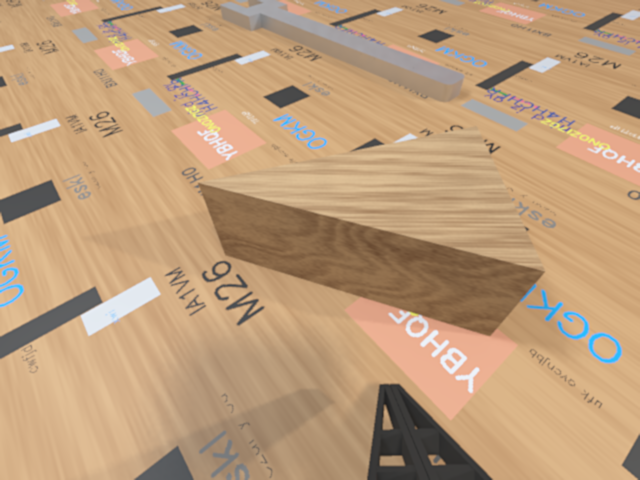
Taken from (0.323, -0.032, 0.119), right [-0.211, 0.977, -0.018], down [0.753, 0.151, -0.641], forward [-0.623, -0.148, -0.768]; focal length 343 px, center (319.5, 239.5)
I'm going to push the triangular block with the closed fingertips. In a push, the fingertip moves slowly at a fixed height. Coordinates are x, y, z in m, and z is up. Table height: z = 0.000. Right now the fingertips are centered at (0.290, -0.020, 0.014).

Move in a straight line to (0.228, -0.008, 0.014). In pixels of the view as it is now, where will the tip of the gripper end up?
(434, 239)

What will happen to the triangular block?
It slides, and turns counterclockwise by about 30° (seen from above).
